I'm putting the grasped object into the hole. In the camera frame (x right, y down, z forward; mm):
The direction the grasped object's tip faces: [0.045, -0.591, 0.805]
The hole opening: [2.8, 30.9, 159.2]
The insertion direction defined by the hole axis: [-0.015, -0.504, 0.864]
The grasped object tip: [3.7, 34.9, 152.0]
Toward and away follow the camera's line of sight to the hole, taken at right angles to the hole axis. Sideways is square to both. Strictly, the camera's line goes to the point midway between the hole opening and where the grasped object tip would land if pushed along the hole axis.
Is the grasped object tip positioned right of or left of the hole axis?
Right

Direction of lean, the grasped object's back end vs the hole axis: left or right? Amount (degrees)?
Left, 4°

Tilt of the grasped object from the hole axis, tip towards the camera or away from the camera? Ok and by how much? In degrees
Towards, 6°

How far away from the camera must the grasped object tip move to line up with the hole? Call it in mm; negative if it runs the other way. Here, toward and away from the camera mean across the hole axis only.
0
